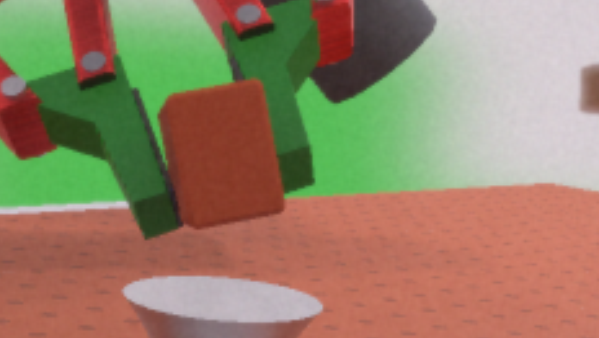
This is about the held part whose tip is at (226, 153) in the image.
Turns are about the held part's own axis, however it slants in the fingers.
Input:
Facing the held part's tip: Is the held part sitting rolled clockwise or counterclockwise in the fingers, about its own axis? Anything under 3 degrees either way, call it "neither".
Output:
Clockwise
